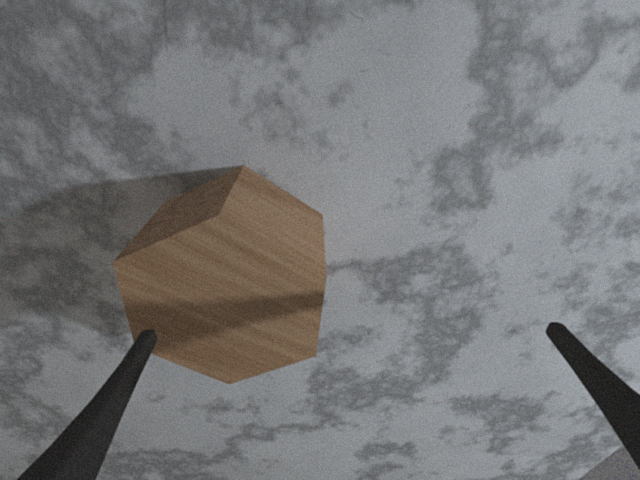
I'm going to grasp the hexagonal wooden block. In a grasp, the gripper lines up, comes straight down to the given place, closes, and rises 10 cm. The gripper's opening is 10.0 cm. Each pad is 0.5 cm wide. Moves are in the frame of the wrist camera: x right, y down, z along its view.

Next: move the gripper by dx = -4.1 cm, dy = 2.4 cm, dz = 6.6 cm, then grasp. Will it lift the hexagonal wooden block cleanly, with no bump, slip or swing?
No
